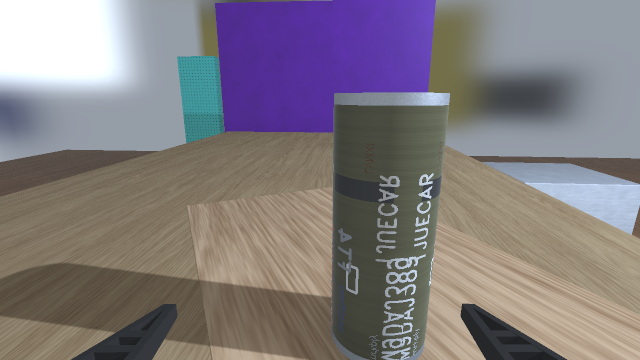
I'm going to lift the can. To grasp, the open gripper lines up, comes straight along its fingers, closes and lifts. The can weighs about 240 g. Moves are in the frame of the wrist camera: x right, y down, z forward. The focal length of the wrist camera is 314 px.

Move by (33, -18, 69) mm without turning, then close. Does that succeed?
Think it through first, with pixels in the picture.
Open fingertips: (297, 223) and (465, 223)
Their height above the table: 66 mm
Way in: clear.
The fingers overlap it by 29 mm from their tips.
Width at the pads: 52 mm
Once gripped, the pads press on it head-on.
Weight: about 240 g
Center of mass: (382, 224)
The pads can hold that.
Answer: Yes.
